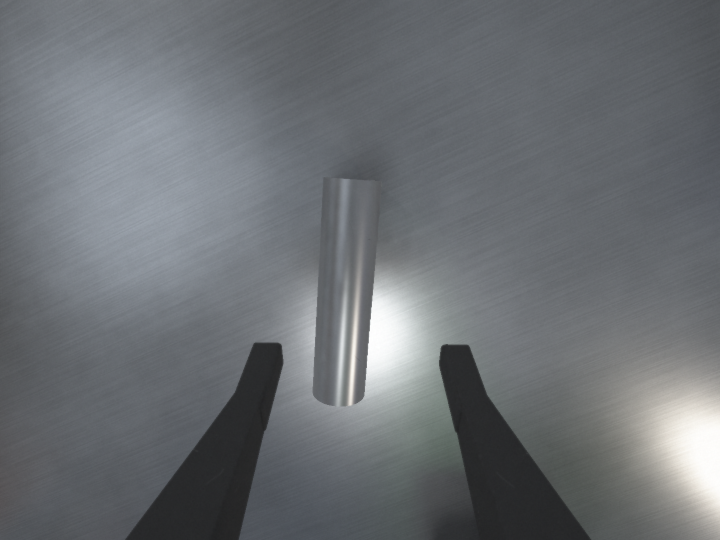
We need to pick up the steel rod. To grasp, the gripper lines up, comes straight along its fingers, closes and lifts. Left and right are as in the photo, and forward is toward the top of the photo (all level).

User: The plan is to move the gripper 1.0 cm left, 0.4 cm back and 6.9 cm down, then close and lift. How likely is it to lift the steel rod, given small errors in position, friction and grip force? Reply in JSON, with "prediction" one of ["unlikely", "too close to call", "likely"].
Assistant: {"prediction": "likely"}
